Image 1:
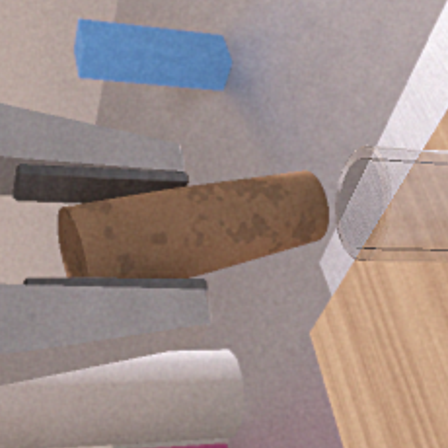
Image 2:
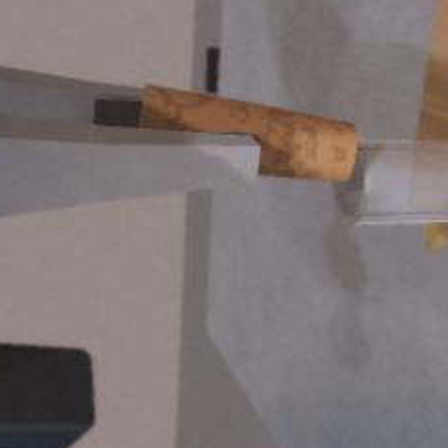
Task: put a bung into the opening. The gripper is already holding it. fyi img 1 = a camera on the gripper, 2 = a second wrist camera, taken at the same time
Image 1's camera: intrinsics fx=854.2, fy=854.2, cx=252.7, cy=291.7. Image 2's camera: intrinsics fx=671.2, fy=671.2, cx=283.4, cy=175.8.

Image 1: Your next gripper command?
Swing the bung's back end 12° toward the top of the picture and 5° to the far side, pivoting on its leading end. Shift the bung 0.06 cm toward the top of the picture and 0.89 cm to the near side. Then slide it straight in.
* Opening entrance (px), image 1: (359, 203)
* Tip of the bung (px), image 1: (310, 206)
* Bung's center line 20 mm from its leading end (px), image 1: (189, 231)
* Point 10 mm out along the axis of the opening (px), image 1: (295, 201)
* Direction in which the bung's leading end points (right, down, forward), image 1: [0.88, -0.22, 0.41]
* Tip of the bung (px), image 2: (347, 153)
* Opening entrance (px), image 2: (348, 182)
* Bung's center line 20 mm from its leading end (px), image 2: (238, 137)
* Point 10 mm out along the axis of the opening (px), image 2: (300, 182)
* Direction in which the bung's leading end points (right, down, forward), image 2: [0.98, 0.13, 0.17]
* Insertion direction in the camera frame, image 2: [0.93, 0.00, 0.36]
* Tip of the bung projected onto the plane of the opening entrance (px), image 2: (365, 153)
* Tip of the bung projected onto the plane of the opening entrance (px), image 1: (332, 206)
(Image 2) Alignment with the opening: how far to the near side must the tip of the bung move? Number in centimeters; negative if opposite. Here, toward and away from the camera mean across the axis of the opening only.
-0.71
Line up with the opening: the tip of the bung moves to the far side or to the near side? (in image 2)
Far side
